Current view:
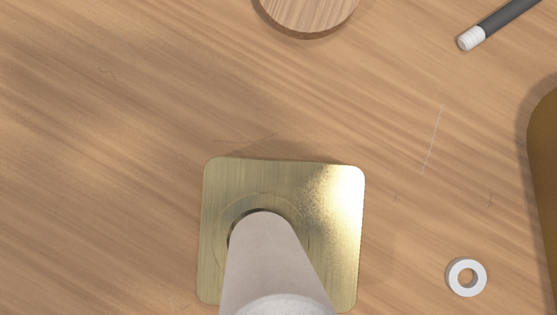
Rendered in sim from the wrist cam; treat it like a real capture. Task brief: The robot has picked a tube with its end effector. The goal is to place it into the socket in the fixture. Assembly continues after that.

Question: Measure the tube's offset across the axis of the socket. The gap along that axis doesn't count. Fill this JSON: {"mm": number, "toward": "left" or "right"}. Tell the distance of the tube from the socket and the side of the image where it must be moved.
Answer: {"mm": 1, "toward": "left"}
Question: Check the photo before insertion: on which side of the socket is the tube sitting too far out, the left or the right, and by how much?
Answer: The right, 1 mm
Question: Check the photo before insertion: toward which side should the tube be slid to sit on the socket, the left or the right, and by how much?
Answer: The left, 1 mm
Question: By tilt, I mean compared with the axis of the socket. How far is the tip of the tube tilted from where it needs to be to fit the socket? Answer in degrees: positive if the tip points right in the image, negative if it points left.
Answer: -4°
